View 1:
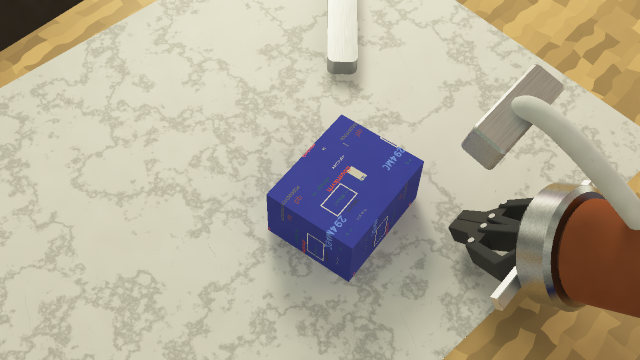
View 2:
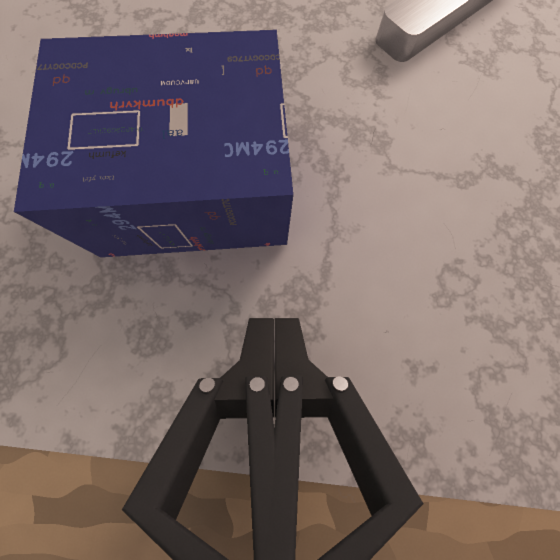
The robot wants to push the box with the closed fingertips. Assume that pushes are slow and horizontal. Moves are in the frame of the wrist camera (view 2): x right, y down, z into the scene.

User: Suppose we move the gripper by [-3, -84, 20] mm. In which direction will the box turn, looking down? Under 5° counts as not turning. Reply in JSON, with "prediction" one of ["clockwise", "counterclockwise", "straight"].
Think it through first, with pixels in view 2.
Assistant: The push goes from [274, 328] to [268, 145].
In view 2, it goes mostly up.
The center of mass is at [179, 155]. Projected to the push's height, it's at [187, 170].
The push's line passes right of the center of mass.
Pushing up, right of the center of mass, turns it counterclockwise.
Answer: {"prediction": "counterclockwise"}

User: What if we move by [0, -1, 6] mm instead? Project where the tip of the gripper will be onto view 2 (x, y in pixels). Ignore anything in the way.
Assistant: [274, 324]
